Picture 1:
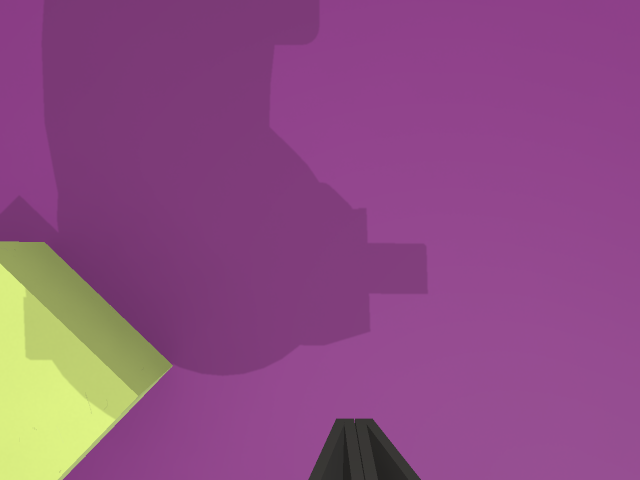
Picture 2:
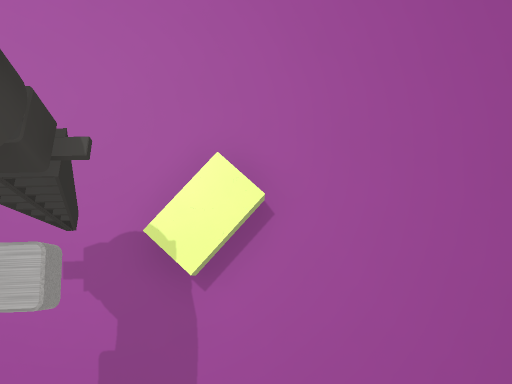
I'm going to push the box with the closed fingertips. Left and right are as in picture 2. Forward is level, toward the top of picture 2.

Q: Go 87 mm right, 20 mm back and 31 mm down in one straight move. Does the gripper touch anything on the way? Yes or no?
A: Yes
